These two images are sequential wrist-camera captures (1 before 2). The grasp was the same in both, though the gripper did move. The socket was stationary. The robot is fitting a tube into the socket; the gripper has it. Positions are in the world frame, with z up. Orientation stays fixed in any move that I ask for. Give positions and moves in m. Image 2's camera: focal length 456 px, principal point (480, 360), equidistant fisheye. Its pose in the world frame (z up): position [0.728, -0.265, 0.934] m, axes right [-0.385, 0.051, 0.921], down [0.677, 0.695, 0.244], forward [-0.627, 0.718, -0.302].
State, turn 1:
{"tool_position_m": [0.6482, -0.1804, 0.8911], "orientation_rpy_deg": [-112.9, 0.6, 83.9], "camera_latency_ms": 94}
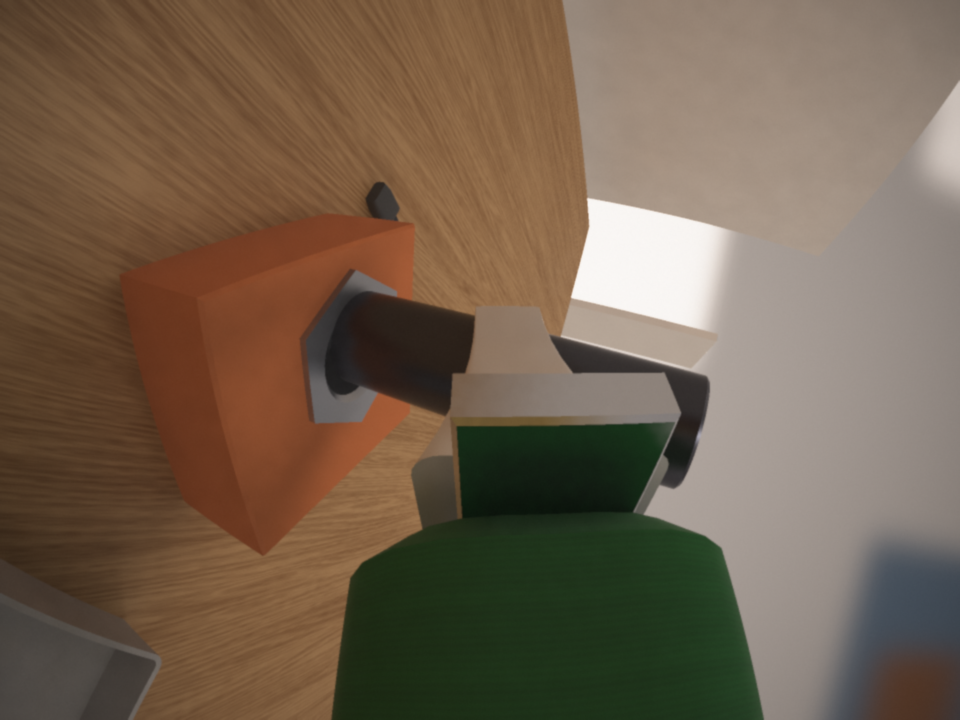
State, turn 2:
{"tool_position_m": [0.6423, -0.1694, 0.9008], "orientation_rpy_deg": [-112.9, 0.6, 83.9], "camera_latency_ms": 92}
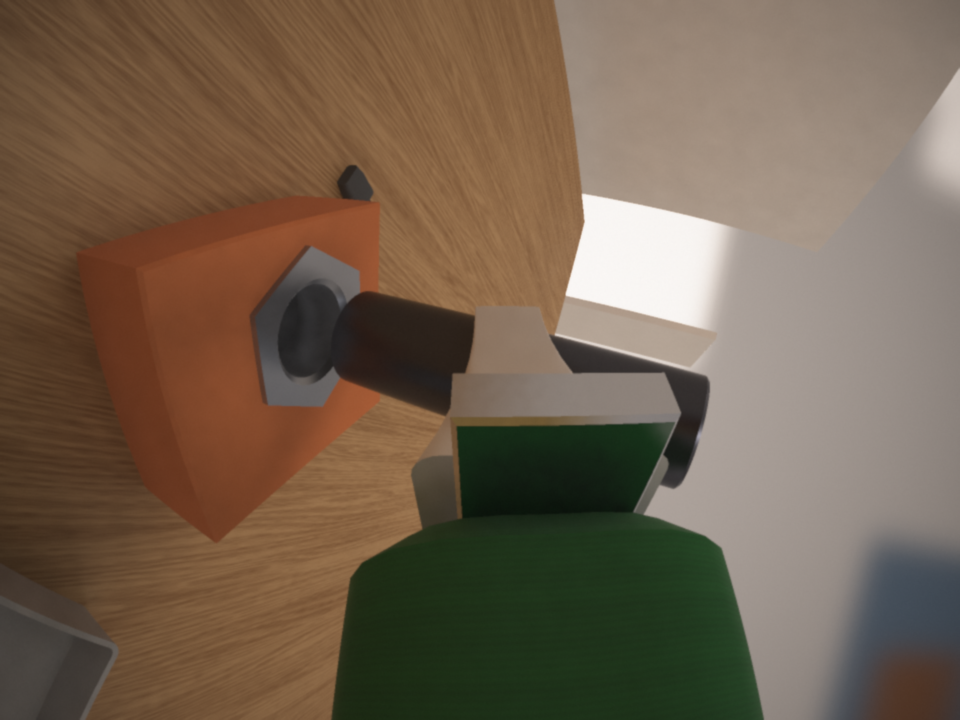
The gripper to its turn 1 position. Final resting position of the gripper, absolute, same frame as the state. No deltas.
[0.6482, -0.1804, 0.8911]
